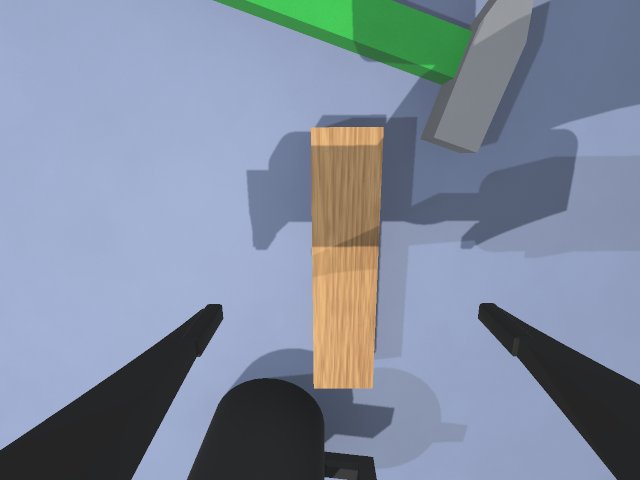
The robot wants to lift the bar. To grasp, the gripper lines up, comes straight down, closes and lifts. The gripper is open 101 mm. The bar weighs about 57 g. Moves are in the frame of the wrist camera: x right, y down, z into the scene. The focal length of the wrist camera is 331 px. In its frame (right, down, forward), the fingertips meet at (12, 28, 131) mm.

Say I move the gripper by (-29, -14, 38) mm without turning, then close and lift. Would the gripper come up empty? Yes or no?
No

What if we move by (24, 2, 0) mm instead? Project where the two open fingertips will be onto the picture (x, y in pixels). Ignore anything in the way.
(283, 315) and (539, 314)

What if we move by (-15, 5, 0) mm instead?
(185, 325) and (440, 324)

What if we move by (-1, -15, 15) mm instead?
(230, 269) and (458, 268)

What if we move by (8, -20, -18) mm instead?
(232, 263) and (528, 262)

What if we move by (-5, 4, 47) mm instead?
(239, 300) and (427, 299)

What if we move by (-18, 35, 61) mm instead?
(222, 349) and (396, 349)
